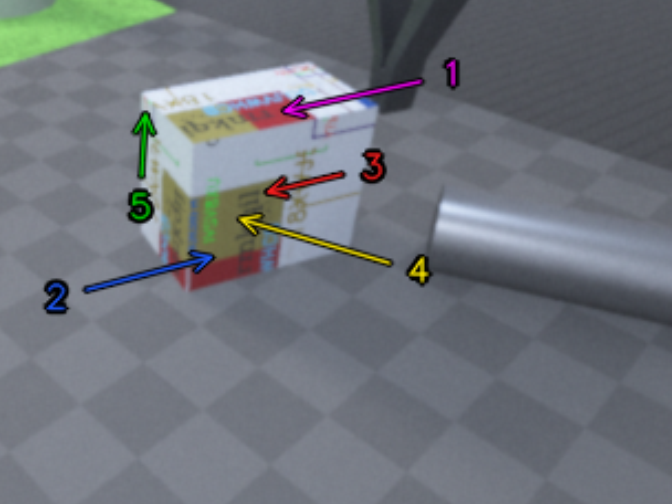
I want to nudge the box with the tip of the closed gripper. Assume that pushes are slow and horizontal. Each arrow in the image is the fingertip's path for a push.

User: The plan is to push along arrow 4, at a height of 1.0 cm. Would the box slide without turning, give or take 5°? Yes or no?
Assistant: No
